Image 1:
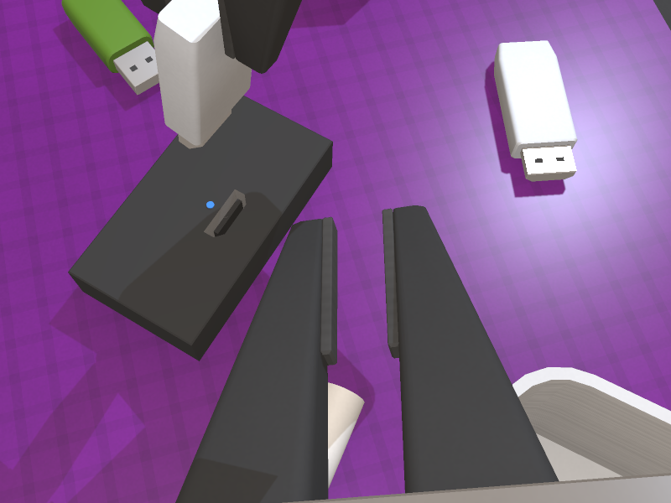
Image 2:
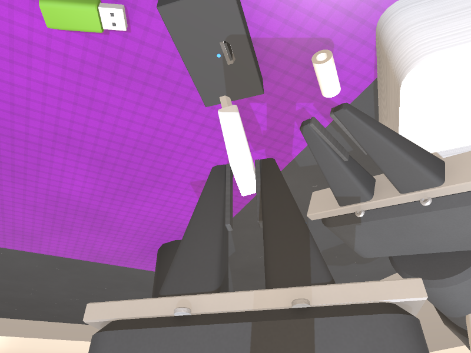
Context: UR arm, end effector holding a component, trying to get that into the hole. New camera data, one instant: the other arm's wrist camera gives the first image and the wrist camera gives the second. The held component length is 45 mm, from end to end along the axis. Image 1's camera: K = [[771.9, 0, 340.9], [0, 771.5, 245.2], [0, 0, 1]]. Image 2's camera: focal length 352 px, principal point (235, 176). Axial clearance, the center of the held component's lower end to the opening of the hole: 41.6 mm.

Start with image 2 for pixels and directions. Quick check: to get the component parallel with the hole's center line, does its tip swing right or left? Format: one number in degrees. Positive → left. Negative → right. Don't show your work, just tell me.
-10

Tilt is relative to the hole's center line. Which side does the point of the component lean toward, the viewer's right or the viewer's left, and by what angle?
The viewer's left, 10°

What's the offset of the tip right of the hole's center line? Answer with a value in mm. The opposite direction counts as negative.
-0.2

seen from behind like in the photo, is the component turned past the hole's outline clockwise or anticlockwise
clockwise

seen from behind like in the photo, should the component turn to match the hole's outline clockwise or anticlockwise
anticlockwise

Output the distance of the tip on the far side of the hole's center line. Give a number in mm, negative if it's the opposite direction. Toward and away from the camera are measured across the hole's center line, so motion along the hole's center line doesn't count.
-0.7
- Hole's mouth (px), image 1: (227, 214)
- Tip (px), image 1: (208, 124)
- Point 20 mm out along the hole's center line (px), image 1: (218, 176)
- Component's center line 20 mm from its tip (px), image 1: (207, 77)
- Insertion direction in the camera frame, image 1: [-0.03, 0.41, 0.91]
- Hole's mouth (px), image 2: (228, 52)
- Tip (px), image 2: (227, 106)
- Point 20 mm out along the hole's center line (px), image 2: (228, 77)
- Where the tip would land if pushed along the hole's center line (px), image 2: (227, 51)
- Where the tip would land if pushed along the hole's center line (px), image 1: (229, 212)
